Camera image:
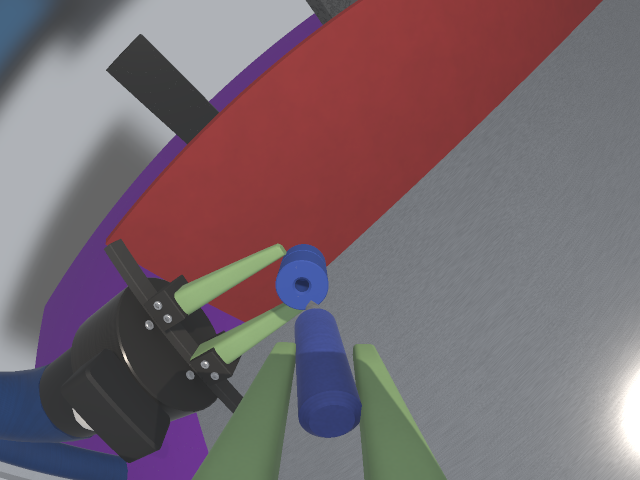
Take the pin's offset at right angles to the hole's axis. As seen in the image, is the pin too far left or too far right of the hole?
Too far right

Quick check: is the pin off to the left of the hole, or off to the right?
It's off to the right.

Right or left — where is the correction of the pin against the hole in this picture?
Left

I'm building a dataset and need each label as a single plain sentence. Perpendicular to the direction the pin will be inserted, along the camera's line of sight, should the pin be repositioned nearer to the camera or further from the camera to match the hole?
It should be repositioned nearer to the camera.

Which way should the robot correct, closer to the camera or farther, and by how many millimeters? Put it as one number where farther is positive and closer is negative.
-3 mm

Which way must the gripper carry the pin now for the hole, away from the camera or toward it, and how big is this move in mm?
Toward the camera, 3 mm.

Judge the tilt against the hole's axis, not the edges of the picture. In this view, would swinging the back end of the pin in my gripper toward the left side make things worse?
No
